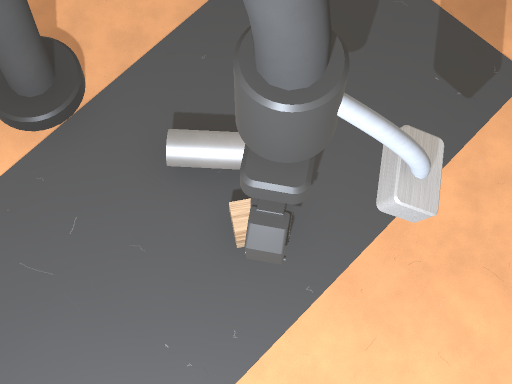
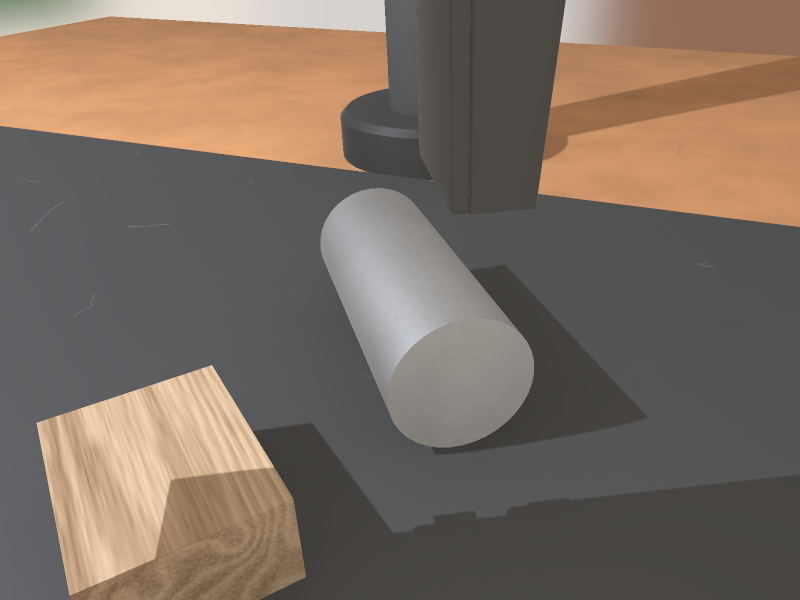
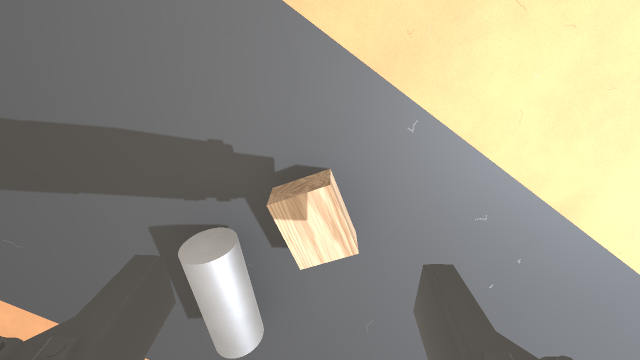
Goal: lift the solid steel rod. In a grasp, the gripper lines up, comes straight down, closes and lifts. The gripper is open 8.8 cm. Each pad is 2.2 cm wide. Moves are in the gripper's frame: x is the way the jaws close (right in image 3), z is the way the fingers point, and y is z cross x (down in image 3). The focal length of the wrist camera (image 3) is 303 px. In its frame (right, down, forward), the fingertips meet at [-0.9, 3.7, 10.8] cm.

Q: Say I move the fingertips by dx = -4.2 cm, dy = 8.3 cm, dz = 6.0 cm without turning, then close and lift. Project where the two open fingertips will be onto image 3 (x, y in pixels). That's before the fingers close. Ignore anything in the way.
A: [175, 305] and [308, 309]

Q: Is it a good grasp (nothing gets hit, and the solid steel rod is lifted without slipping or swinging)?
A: Yes

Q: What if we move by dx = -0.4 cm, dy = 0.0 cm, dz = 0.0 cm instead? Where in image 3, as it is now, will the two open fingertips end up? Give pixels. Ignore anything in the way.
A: [158, 280] and [405, 288]

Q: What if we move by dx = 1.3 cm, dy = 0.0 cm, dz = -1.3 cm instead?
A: [193, 310] and [470, 319]

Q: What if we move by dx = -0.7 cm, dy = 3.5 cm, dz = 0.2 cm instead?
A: [171, 339] and [384, 346]
